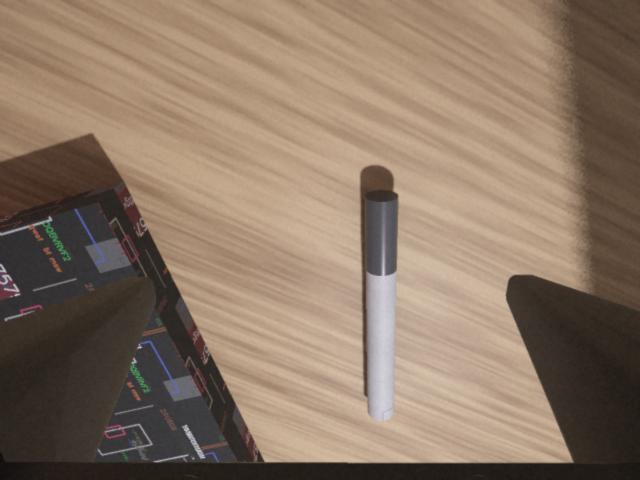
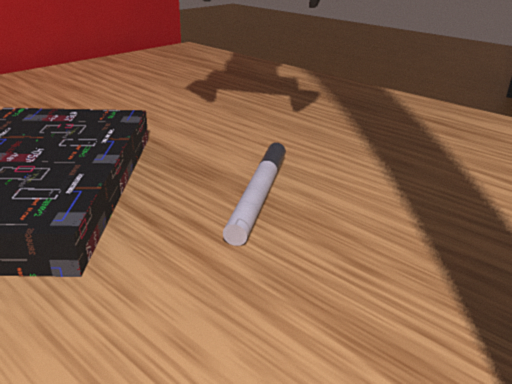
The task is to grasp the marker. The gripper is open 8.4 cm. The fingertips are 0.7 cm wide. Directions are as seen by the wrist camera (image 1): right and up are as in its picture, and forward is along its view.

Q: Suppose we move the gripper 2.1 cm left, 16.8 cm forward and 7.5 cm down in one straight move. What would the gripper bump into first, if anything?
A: The box

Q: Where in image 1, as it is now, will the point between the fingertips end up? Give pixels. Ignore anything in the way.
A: (288, 386)

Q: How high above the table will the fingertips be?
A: 0.9 cm

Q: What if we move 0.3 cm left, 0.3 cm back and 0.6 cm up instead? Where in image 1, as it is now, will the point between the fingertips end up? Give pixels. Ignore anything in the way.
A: (317, 262)

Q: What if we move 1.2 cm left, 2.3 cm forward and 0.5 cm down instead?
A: (284, 298)
